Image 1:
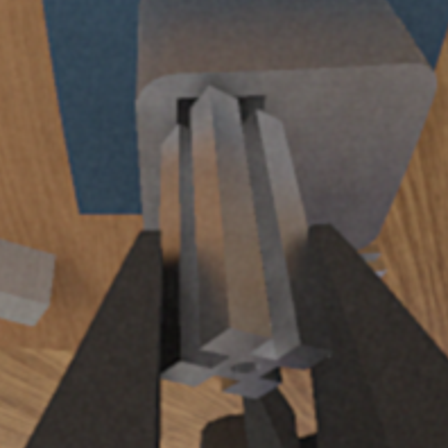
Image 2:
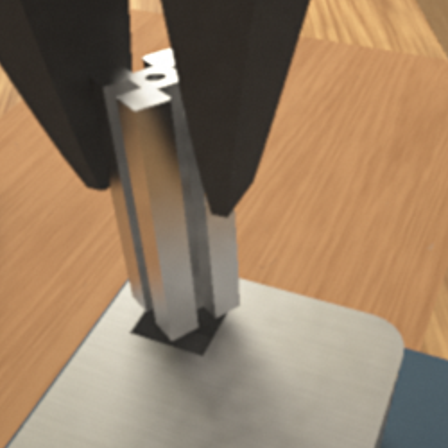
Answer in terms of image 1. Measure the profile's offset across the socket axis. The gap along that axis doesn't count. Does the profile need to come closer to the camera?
No.

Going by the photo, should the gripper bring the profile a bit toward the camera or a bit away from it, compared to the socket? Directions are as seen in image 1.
A bit away from the camera, 1.8 mm.

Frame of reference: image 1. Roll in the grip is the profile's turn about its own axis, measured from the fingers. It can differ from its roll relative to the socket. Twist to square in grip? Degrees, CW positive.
-32°

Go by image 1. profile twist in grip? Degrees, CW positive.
+32°

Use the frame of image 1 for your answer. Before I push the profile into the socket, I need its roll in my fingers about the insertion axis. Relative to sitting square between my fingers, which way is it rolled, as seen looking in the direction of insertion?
Clockwise

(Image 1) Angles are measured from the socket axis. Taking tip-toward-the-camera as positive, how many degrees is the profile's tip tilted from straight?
-5 degrees

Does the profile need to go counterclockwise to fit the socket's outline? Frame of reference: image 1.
Yes

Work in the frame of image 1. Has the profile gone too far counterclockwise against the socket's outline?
No

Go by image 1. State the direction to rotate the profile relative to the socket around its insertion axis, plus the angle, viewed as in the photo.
counterclockwise, 32°
